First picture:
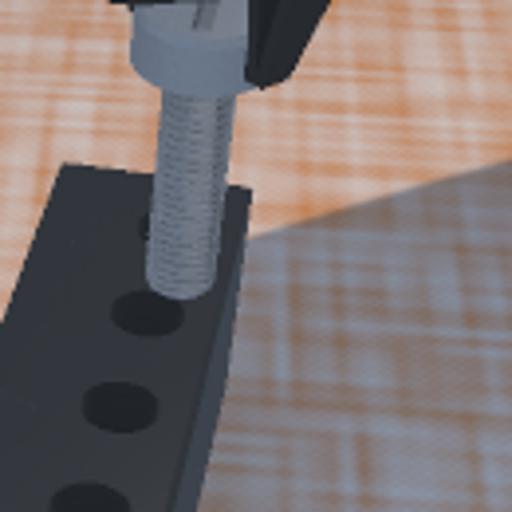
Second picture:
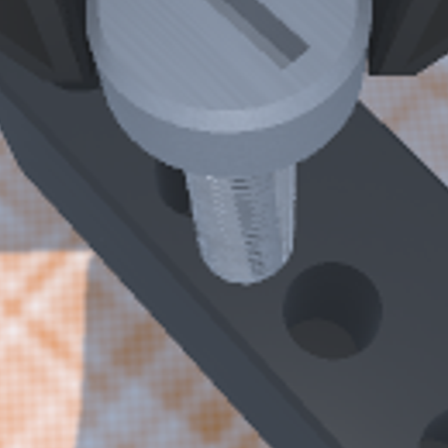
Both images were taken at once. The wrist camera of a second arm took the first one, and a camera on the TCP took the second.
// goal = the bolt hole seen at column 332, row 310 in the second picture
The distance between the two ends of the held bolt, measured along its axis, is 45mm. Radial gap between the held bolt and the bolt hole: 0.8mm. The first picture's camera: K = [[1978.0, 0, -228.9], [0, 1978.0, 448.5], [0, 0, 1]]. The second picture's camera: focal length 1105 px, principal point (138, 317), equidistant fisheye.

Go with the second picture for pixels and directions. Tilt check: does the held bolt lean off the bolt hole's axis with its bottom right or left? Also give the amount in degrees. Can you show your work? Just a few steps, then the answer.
Bottom at (245, 239)
30 mm back along its center line: (235, 104)
If it were straight, that would be at (247, 115)
The difference has a component of 12.8 px left
At about 12.89 px/mm, that's 12.8 / 12.89 = 1.0 mm
Its top leans asin(1.0 / 30) = 2° that way, so its bottom points right
Answer: right, 2°
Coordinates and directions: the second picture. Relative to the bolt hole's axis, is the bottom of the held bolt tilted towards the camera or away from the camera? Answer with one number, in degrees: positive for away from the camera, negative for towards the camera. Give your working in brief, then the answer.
Bottom at (245, 239)
30 mm back along its center line: (235, 104)
If it were straight, that would be at (247, 115)
The difference has a component of 8.8 px away from the camera
At about 11.62 px/mm, that's 8.8 / 11.62 = 0.8 mm
Its top leans asin(0.8 / 30) = 2° that way, so its bottom points towards the camera
Answer: -2
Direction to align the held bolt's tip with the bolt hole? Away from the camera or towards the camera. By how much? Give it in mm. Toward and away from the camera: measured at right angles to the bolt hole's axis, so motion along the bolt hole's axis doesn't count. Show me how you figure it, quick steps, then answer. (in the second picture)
The second picture: bottom at (245, 239), bolt hole at (332, 310)
The first picture: bottom at (179, 278), bolt hole at (147, 313)
Let g be the gap along the axis, d the offset away from the second picture's camera, and s the offset to the right in the second picture
s ≈ -10.6 mm
In the second picture it looks 4.2 mm out along the axis: 0.27 g + 0.95 d + 0.15 s = 4.2
In the first picture it looks 5.4 mm out along the axis: 0.79 g - 0.33 d + 0.52 s = 5.4
Solving: g = 14.6 mm, d = 1.9 mm
Answer: towards, 1.9 mm
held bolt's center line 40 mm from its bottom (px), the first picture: (205, 39)
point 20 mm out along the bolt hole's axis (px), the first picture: (158, 205)
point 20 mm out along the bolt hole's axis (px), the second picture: (349, 256)
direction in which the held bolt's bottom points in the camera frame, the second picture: [0.12, 0.28, 0.95]
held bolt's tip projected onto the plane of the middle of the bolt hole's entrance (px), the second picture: (244, 280)
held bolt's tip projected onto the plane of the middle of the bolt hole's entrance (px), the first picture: (170, 356)
